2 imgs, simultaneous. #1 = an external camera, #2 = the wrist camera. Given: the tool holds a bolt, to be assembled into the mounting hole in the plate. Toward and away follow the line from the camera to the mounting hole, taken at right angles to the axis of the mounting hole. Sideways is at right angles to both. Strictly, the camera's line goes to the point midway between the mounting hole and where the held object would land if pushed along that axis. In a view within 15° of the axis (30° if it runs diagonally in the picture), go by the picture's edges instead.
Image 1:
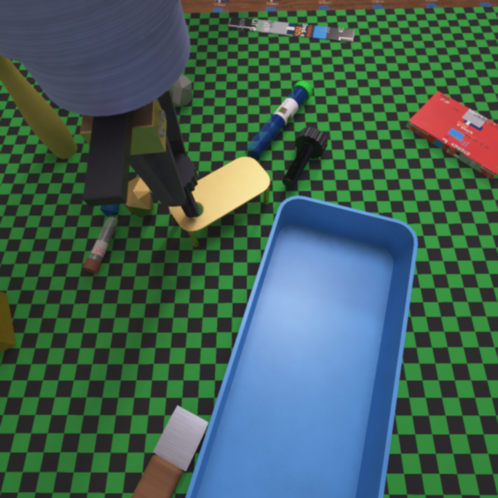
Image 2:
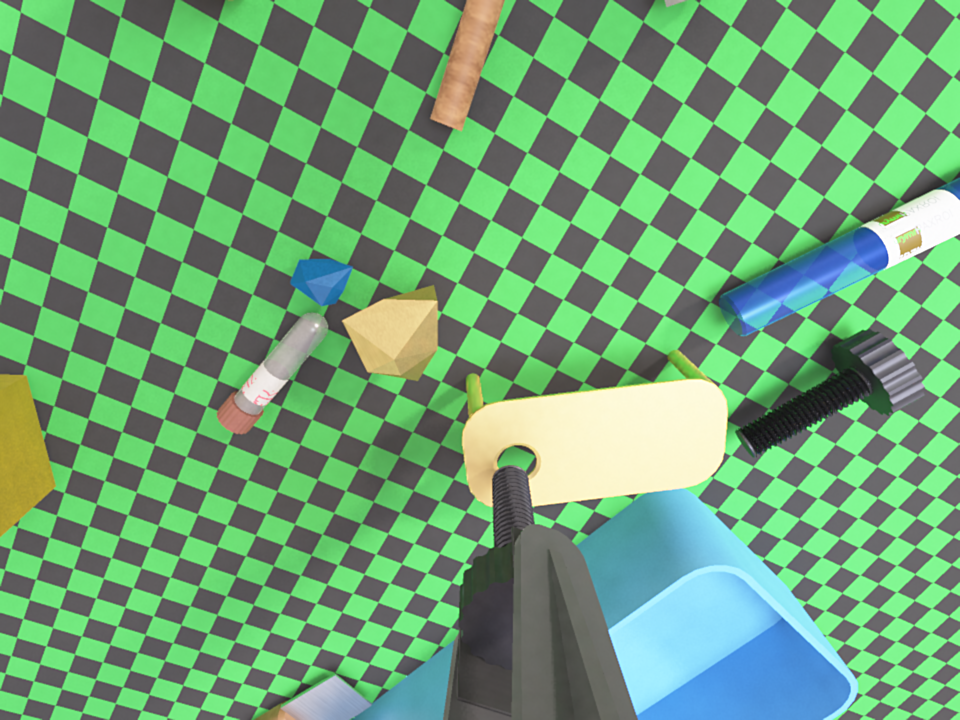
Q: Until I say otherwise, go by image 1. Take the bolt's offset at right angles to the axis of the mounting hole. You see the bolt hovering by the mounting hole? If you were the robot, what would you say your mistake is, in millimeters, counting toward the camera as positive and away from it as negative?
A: +3 mm
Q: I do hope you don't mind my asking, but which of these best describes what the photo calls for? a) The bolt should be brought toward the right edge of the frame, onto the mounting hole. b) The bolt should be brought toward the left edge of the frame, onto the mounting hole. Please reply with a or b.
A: a
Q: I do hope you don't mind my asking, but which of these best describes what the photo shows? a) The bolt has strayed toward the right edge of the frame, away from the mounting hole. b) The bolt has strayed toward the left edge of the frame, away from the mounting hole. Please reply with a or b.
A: b
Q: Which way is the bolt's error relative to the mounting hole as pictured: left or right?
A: Left
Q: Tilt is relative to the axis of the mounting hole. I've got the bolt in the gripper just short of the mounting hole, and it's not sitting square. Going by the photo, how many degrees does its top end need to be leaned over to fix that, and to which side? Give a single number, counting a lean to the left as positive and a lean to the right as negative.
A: -3°
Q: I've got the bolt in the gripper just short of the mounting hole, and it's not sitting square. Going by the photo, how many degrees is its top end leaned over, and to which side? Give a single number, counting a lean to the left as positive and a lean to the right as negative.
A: 3°
